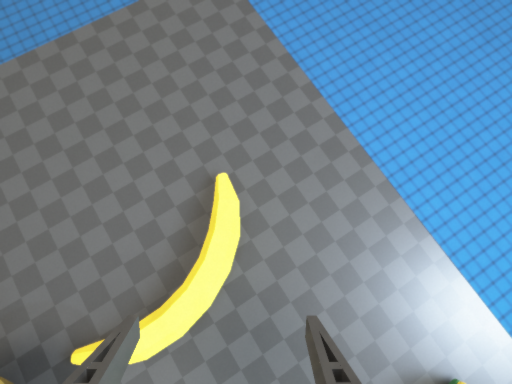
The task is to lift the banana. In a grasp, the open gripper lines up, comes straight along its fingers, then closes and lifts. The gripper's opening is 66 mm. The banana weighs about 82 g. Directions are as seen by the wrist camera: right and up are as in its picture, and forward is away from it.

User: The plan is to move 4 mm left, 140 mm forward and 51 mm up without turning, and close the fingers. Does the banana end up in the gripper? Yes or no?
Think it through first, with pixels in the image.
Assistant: Open fingertips: (196, 194) and (275, 194)
Their height above the table: 29 mm
Way in: clear.
Between the pads: nothing. They close 9 mm short of it.
Answer: No

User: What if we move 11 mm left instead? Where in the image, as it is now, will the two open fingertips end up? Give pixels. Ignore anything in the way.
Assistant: (110, 326) and (277, 326)

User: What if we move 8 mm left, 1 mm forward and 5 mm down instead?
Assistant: (121, 337) and (285, 338)
